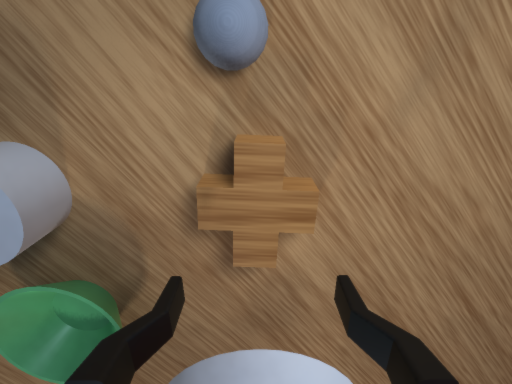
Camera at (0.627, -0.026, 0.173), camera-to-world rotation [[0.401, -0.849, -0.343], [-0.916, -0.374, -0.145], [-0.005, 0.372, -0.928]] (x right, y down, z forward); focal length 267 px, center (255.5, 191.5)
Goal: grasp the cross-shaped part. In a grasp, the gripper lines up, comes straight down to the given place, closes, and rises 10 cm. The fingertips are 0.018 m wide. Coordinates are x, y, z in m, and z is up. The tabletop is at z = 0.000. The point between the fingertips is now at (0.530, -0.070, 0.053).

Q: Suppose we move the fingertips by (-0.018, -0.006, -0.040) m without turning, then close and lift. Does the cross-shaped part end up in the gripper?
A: No

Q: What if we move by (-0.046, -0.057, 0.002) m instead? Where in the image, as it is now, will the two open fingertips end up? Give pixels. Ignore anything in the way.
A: (244, 370) and (377, 370)

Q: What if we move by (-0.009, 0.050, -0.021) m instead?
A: (111, 249) and (248, 248)

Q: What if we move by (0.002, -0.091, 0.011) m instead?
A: (331, 351) and (481, 350)
